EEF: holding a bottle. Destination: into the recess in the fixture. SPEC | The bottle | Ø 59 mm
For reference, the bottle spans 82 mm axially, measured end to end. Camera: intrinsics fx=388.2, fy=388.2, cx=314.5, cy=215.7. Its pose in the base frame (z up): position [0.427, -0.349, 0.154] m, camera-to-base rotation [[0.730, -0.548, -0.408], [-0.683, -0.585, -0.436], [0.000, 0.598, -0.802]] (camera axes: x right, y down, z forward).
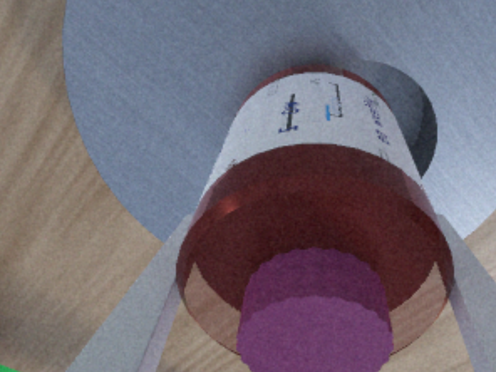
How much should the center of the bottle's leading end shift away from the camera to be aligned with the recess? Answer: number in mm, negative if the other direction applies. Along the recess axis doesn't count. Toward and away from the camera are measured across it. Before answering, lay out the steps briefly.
Leading end at [315, 148], recess at [352, 146]
Gap along the axis ≈ 2.0 mm
Pushed straight in, it lands at [315, 145]
Its miss has a component of 4.9 px toward the camera
Scale that way ≈ 2.5 px/mm
Offset = 4.9 / 2.5 = 2.0 mm
Final answer: +2.0
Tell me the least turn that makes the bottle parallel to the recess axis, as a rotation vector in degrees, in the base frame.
[0, 0, 0]
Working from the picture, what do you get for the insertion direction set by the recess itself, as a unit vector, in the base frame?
[0.00, 0.00, -1.00]
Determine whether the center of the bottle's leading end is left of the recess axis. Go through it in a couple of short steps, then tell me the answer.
Leading end at [315, 148], recess at [352, 146]
Gap along the axis ≈ 2.0 mm
Pushed straight in, it lands at [315, 145]
Its miss has a component of 37.2 px left
Scale that way ≈ 2.76 px/mm
Offset = 37.2 / 2.76 = 13.5 mm
Final answer: yes
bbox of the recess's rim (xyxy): [268, 60, 437, 213]
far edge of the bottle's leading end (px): [322, 209]
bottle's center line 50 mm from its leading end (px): [315, 237]
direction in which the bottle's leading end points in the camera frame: [0.00, -0.60, 0.80]
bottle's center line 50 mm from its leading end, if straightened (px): [315, 237]
